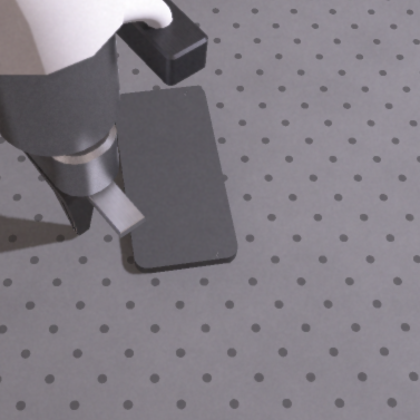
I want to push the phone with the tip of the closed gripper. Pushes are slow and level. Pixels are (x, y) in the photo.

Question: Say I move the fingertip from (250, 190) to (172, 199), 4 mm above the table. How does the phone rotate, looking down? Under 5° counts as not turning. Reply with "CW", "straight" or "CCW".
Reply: CW
